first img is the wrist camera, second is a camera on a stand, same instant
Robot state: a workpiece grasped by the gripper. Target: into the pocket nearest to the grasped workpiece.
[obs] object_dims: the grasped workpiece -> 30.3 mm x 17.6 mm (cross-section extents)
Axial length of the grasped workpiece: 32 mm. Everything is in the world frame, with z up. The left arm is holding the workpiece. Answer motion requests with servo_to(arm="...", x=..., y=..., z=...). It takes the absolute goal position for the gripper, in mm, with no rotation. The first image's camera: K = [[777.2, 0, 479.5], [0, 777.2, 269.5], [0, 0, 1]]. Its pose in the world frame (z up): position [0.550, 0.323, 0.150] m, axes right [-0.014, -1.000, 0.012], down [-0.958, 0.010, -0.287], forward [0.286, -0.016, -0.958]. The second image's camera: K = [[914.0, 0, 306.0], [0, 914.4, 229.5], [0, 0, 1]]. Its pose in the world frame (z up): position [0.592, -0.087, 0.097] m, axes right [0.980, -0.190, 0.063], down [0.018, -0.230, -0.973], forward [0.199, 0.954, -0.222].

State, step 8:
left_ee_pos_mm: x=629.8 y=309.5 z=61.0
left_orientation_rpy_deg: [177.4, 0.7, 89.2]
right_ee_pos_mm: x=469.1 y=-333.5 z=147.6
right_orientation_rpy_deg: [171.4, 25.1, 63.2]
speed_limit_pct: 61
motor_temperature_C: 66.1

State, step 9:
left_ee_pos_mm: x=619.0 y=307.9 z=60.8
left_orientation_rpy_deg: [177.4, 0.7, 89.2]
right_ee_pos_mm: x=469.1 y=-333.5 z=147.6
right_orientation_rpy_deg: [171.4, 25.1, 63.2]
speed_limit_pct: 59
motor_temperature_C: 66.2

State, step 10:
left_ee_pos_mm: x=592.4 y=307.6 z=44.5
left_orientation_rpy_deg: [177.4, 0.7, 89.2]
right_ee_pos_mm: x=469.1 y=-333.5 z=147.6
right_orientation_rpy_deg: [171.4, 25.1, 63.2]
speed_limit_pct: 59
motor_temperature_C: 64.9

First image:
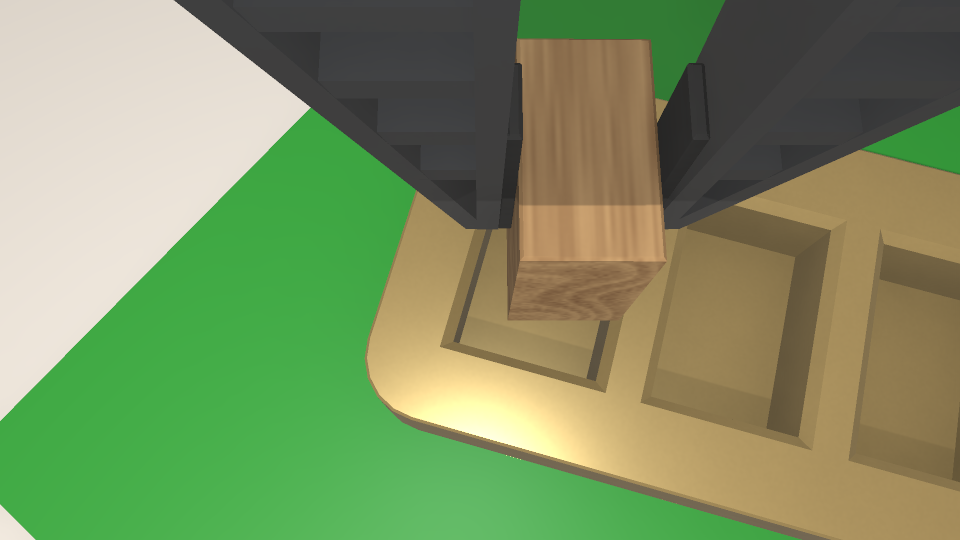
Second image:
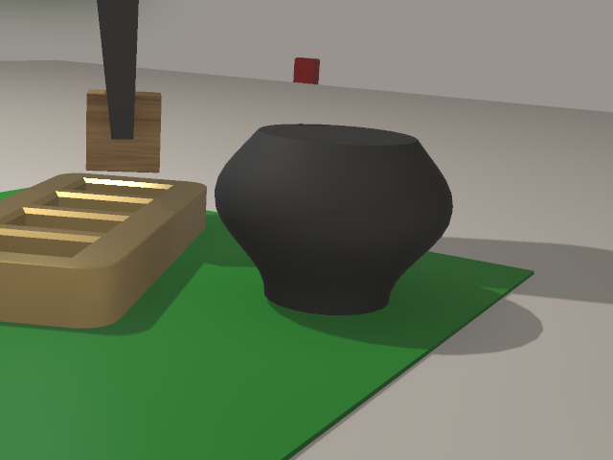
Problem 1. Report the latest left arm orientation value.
[177.4, 0.7, 89.2]
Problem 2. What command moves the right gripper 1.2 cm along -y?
servo_to(arm="right", x=469.1, y=-345.5, z=147.6)
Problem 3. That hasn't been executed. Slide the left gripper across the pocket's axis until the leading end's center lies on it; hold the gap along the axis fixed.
servo_to(arm="left", x=590.7, y=308.1, z=44.5)
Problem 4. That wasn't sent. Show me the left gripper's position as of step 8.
x=629.8 y=309.5 z=61.0
